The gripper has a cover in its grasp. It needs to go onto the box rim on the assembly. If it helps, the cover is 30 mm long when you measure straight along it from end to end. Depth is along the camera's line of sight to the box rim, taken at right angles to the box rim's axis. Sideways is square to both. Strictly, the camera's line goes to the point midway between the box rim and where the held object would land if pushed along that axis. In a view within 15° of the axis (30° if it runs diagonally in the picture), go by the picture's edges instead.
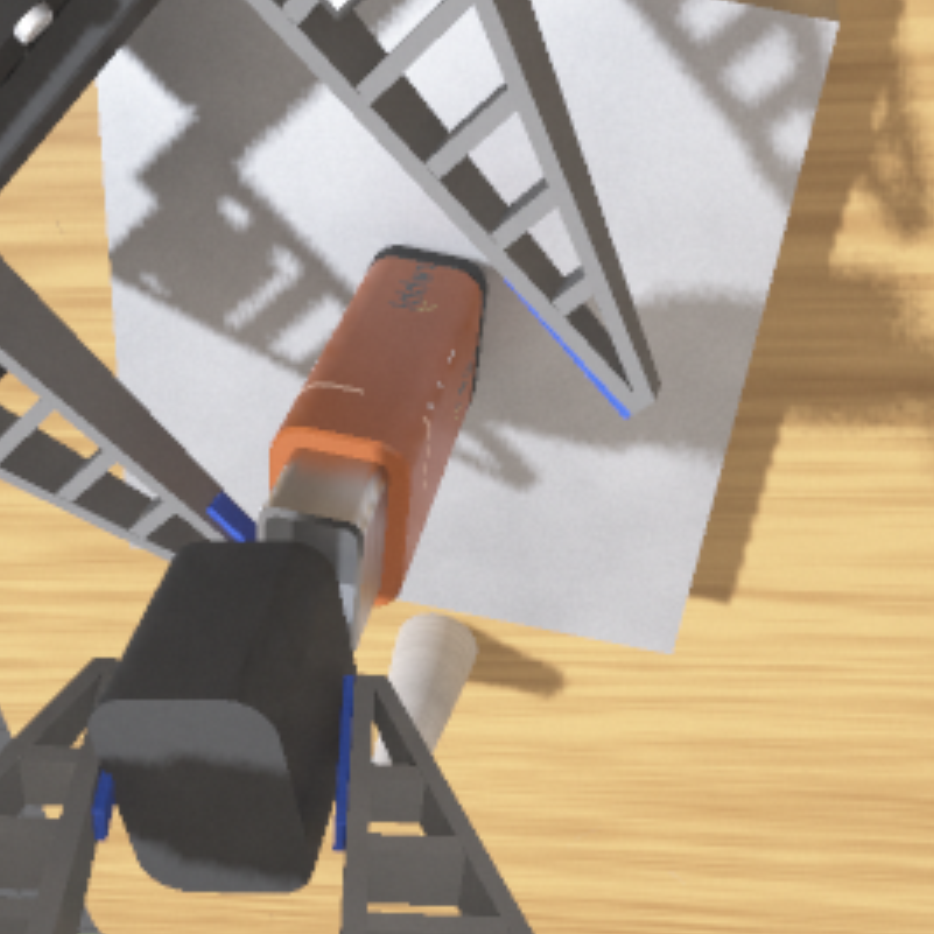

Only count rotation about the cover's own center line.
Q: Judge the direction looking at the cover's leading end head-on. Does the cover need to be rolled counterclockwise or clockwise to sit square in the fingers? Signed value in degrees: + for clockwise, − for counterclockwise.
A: -12.4
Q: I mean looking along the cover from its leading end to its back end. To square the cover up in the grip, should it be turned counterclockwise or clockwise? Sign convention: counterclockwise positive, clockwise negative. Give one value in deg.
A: 12.4
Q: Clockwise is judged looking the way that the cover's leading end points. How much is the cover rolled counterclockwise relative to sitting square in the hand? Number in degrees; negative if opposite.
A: 12.4
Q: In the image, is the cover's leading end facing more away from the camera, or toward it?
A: away
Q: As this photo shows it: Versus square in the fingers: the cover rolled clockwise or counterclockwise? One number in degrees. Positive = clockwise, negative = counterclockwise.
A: -12.4
